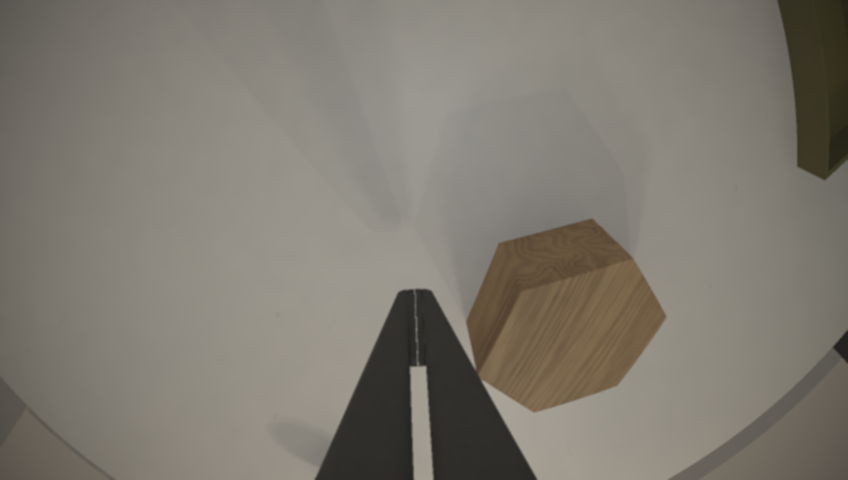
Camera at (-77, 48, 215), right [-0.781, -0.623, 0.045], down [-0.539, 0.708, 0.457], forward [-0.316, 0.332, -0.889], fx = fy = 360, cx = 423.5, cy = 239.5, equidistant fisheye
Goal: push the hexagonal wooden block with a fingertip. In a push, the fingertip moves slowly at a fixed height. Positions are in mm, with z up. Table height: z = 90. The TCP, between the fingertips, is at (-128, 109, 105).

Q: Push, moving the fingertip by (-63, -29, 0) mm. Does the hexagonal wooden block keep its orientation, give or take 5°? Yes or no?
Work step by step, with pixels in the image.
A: The push goes from (414, 293) to (571, 317).
In the image, it goes mostly right.
The center of mass is at (565, 321).
The push's line passes through the center of mass.
Pushing right, through the center of mass, slides it with almost no turn.
Answer: Yes
